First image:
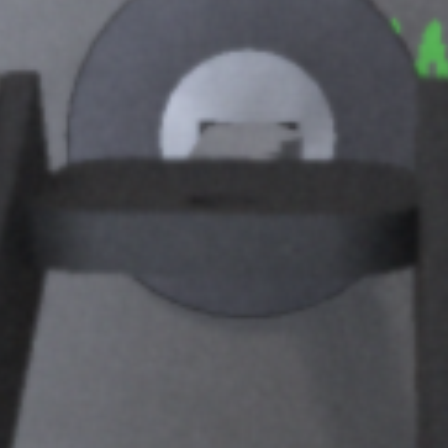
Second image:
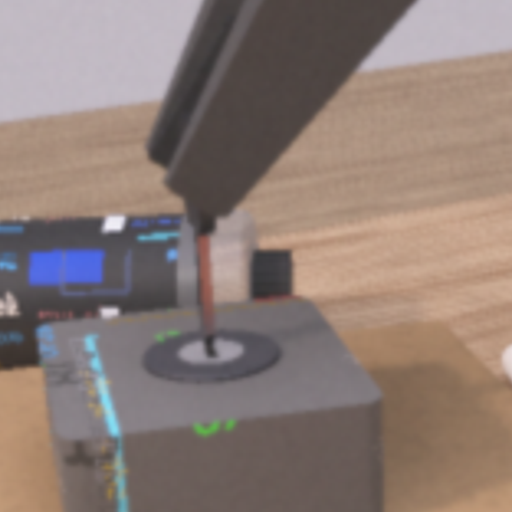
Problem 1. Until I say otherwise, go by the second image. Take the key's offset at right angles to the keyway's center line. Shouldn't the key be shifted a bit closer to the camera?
Yes

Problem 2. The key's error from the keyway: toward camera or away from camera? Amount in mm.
Away from camera, 1.0 mm.

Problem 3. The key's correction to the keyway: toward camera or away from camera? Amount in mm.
Toward camera, 1.0 mm.
